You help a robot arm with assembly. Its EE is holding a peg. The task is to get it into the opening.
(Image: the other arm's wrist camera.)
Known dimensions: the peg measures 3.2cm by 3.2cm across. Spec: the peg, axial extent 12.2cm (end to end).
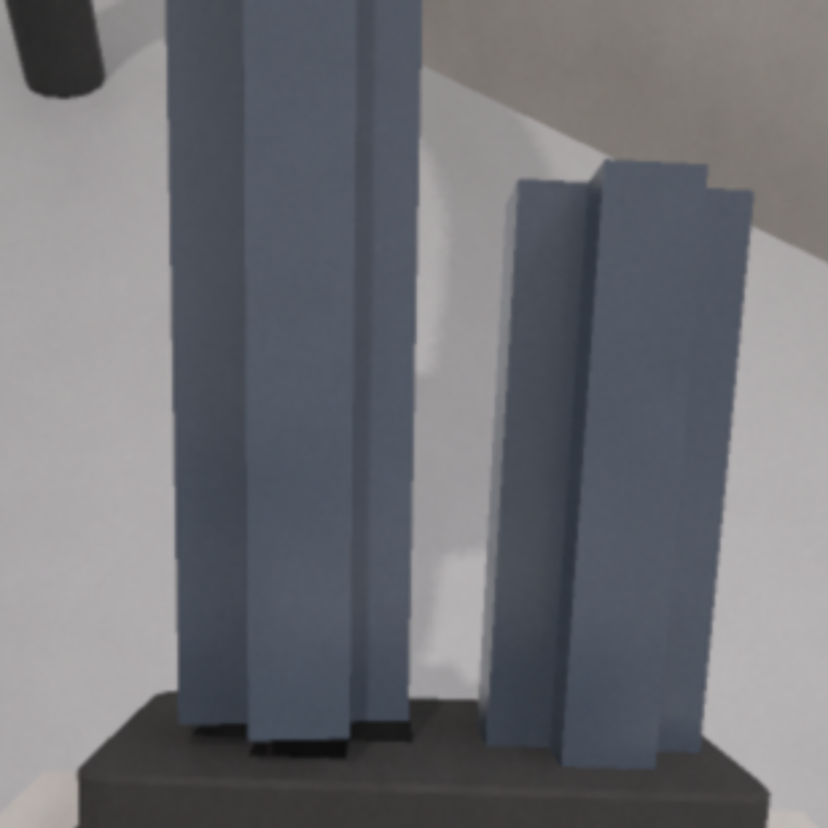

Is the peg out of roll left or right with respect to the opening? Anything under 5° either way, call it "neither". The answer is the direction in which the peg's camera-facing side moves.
right
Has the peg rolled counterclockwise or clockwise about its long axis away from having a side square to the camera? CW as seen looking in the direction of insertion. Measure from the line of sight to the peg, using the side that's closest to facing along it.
counterclockwise
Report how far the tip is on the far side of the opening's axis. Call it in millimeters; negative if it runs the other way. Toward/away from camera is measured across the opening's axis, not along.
-6.0
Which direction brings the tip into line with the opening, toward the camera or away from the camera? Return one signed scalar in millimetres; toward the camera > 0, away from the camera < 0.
-6.0
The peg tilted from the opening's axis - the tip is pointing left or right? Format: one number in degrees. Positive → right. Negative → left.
1.2
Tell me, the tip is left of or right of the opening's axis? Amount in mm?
left, 2.0 mm
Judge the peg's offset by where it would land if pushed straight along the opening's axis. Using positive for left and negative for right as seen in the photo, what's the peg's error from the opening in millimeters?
+2.0 mm
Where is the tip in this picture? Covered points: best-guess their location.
(293, 711)
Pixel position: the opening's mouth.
(306, 727)
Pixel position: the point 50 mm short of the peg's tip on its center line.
(293, 358)
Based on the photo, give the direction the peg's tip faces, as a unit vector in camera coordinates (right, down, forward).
[-0.02, 0.99, 0.15]
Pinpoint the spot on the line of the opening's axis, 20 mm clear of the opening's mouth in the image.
(309, 597)
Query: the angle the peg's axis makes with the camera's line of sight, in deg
77.1°
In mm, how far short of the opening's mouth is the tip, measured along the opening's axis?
3.9 mm
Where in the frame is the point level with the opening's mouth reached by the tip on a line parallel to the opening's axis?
(292, 737)
